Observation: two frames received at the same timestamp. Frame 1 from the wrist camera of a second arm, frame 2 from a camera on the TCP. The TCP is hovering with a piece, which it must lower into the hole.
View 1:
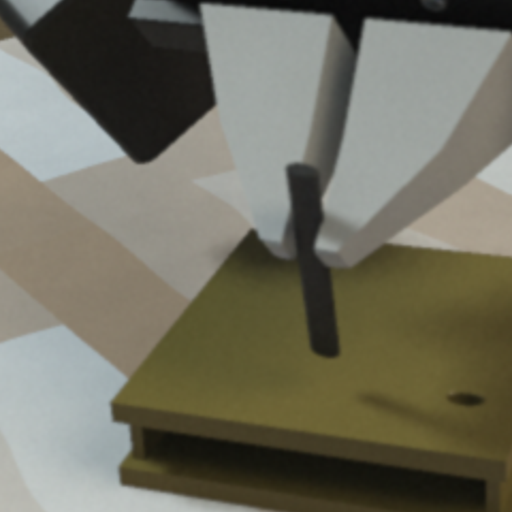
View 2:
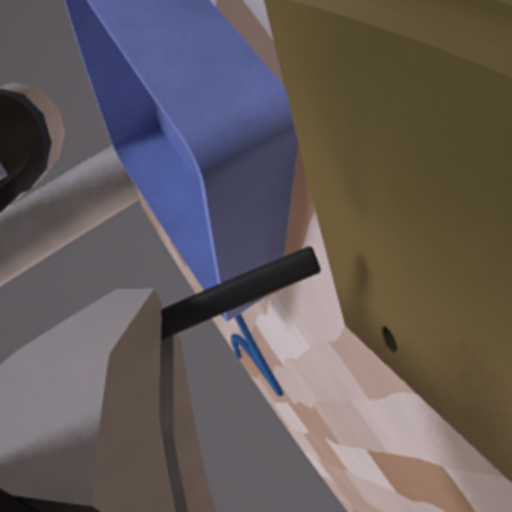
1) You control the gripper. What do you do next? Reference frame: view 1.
Tilt the piece's rear end 18° away from the camera, pivoting on its leading end. Twist it 9° counterclockwise, as seen from its rear end. Move the piece 29.3 mm right and 4.8 mm towards the camera. Then guide it straight in.

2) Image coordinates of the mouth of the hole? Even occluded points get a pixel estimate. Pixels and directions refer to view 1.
(465,398)

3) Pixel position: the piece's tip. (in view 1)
(325,351)

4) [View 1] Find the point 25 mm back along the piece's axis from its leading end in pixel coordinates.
(315,270)

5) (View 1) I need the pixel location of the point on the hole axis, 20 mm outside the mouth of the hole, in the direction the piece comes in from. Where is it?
(464,316)

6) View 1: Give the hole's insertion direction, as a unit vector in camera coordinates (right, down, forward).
[0.06, 0.90, 0.43]

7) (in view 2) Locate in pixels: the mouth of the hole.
(389,339)

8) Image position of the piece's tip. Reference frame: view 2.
(316,258)

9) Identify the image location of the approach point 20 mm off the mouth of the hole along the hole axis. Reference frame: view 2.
(316,391)

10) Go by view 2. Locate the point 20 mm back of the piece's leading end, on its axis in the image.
(216,301)

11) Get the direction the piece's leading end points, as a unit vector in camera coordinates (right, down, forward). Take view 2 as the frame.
[0.92, -0.38, 0.09]

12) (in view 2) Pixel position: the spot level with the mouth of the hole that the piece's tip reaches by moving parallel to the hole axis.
(358,232)

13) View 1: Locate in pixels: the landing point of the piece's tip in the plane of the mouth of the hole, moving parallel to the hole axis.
(327,390)
